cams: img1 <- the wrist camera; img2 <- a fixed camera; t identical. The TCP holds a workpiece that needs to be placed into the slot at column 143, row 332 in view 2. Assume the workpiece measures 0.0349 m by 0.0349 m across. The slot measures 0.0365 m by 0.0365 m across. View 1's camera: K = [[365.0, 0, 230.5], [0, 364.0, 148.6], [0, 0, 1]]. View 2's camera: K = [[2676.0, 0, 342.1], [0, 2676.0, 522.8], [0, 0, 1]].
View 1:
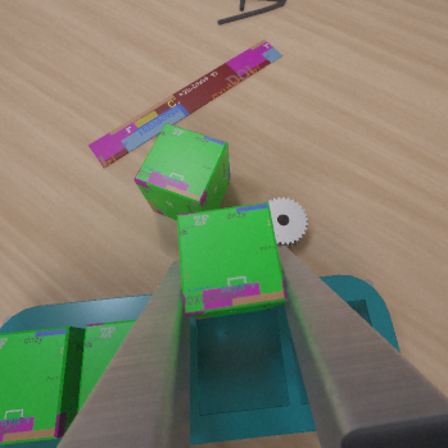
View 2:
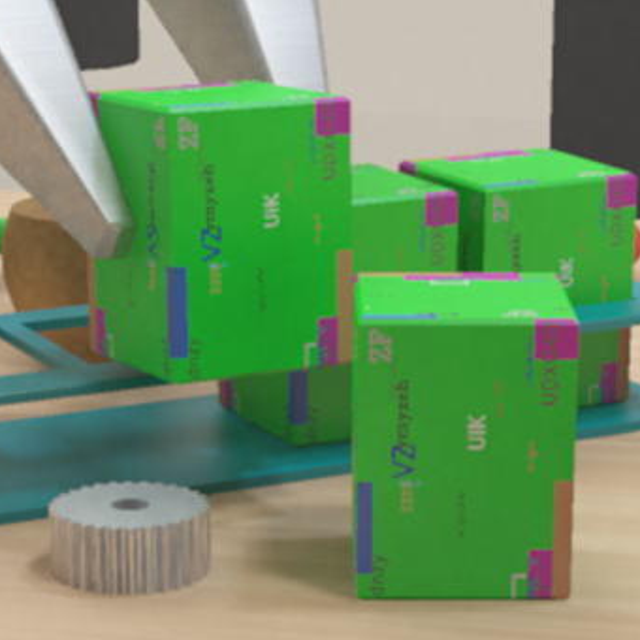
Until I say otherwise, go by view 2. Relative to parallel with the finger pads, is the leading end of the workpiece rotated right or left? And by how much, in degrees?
Left, 0.8°
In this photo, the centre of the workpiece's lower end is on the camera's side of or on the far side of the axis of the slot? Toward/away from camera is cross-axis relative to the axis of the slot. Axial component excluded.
Camera's side
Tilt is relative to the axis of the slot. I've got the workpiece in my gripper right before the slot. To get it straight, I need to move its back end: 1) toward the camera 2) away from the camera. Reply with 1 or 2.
1
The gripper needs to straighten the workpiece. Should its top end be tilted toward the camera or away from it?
toward
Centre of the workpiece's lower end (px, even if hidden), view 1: x=232, y=273
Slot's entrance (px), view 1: x=240, y=359
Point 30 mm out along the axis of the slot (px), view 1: x=239, y=360
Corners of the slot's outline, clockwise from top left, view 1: x=195, y=317, x=275, y=308, x=289, y=405, x=199, y=415
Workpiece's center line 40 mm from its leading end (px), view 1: x=229, y=258
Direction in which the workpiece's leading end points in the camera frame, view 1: [0.03, 0.44, 0.90]
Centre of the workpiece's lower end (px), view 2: x=220, y=358
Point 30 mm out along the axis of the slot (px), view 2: x=140, y=176
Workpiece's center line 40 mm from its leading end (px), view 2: x=215, y=134
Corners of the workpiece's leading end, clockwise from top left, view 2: x=96, y=353, x=258, y=334, x=346, y=364, x=178, y=385
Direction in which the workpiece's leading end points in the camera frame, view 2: [0.01, 0.97, 0.26]
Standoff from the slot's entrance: 2.9 mm
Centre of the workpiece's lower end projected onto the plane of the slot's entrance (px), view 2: x=220, y=374
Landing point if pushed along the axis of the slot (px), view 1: x=232, y=274
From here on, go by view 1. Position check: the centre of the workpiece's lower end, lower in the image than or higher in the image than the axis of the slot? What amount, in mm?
Higher, 35.0 mm
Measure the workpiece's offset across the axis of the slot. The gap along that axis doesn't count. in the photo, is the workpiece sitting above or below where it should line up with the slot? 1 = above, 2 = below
1
